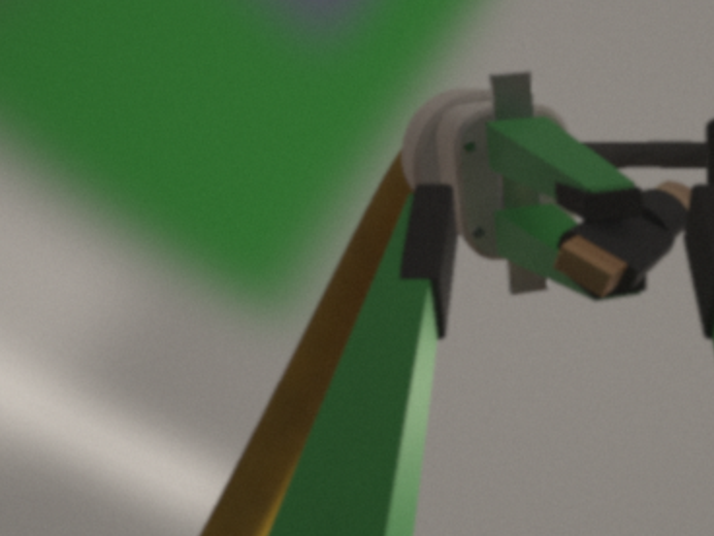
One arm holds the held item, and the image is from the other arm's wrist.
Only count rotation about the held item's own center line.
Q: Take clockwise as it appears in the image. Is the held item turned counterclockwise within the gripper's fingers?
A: No
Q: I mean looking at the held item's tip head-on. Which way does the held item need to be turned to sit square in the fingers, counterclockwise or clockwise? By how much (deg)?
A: Counterclockwise, 29 deg
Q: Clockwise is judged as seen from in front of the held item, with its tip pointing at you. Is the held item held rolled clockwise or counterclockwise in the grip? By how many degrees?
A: Clockwise, 29 deg
